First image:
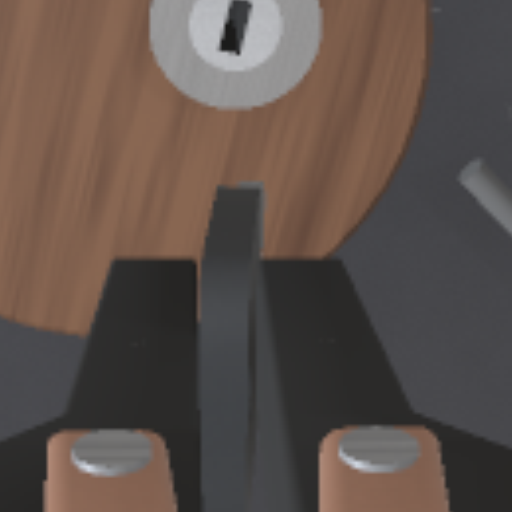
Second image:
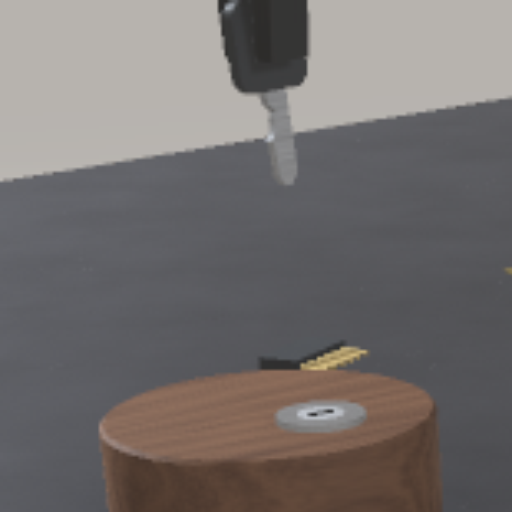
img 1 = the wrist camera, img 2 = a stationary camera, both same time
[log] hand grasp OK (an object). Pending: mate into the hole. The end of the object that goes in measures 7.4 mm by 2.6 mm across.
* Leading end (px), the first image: (252, 205)
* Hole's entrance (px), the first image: (235, 26)
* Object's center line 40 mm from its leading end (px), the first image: (229, 376)
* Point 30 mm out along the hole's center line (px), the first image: (243, 75)
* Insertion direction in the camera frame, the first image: [-0.03, -0.40, 0.92]
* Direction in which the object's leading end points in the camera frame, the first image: [0.06, -0.40, 0.91]
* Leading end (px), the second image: (286, 185)
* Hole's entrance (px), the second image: (320, 413)
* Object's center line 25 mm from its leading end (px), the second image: (271, 87)
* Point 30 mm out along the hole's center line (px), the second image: (312, 306)
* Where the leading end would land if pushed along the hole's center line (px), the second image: (305, 417)
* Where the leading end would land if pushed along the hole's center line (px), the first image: (233, 63)
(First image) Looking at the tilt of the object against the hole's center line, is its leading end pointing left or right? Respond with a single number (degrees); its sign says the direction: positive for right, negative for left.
5
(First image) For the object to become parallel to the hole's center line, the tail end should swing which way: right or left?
Right
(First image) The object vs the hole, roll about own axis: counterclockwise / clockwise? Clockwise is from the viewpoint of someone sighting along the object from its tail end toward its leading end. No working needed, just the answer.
Counterclockwise
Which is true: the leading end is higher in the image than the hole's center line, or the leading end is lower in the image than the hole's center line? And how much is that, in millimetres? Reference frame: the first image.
Lower, 5.5 mm
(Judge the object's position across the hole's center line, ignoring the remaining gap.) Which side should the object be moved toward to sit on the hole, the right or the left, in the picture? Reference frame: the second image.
right
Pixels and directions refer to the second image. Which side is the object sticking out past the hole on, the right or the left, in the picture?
left
